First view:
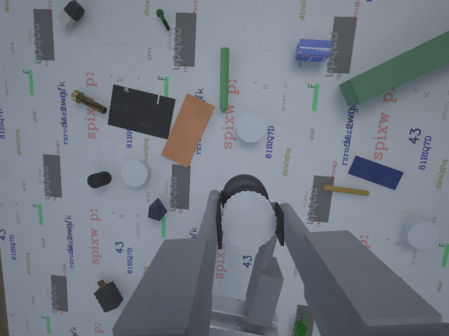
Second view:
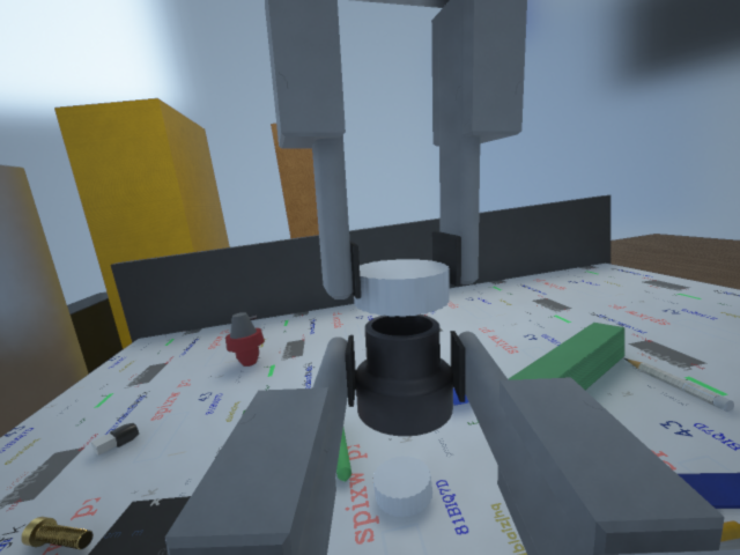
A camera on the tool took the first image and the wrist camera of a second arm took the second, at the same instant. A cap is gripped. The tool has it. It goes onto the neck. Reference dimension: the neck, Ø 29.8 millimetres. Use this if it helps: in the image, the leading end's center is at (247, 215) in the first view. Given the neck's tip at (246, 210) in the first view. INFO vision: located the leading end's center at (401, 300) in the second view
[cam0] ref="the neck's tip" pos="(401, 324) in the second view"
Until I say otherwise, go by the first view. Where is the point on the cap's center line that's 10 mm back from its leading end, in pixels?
(248, 221)

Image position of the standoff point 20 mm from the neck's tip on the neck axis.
(248, 221)

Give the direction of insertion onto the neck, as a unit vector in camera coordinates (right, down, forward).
[0.01, -0.19, 0.98]

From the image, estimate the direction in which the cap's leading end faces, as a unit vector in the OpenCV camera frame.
[0.01, -0.19, 0.98]

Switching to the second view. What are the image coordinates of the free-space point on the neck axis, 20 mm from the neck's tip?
(400, 275)

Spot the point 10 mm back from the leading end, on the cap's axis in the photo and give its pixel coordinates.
(400, 275)

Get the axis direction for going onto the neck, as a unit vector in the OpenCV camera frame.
[0.05, 0.97, 0.23]

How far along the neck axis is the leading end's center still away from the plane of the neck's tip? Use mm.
9.7 mm

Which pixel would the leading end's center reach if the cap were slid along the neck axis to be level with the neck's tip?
(401, 324)

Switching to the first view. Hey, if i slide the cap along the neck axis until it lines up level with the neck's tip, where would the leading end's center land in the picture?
(246, 210)

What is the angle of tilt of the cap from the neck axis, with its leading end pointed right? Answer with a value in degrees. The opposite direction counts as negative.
0
